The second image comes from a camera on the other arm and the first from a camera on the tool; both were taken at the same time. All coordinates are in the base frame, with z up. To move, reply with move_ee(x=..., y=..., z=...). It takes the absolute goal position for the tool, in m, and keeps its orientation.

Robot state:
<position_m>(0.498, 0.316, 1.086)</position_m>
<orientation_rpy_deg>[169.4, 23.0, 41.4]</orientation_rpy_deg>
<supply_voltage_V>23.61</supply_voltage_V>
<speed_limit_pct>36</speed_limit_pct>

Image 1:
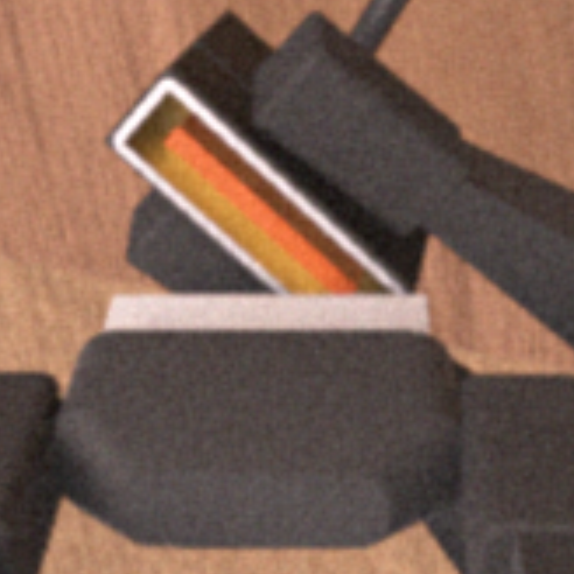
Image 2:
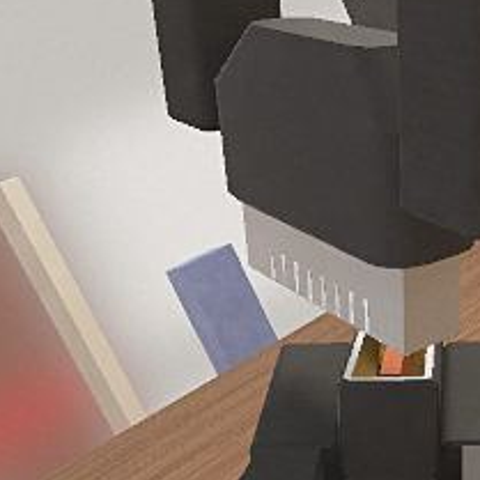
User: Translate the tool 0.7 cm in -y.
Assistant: move_ee(x=0.498, y=0.309, z=1.086)
